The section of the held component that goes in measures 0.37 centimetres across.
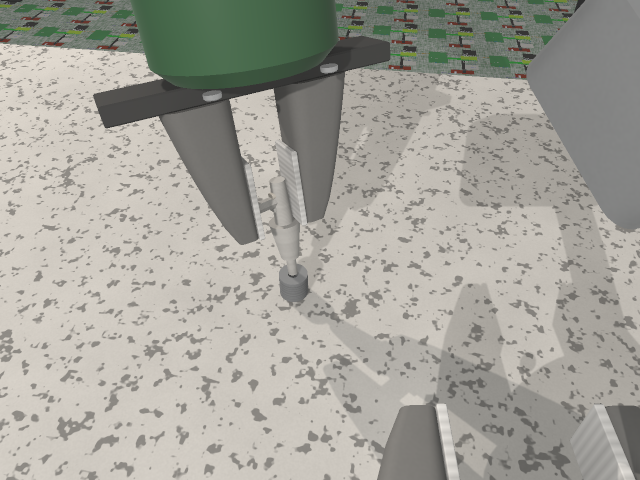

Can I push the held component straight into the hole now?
Not yet. Tilt the held component's upper end 5.9 deg right and 13.0 deg closer to the camera, pivoting on its tip. Then guide it straight in.
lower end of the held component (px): [293, 272]
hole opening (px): [293, 273]
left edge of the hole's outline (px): [288, 274]
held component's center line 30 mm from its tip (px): [281, 203]
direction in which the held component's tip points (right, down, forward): [0.12, 0.85, 0.51]
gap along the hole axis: 1 mm
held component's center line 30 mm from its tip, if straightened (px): [290, 213]
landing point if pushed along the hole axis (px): [293, 273]
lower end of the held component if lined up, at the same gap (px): [293, 272]
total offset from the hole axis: 0 mm
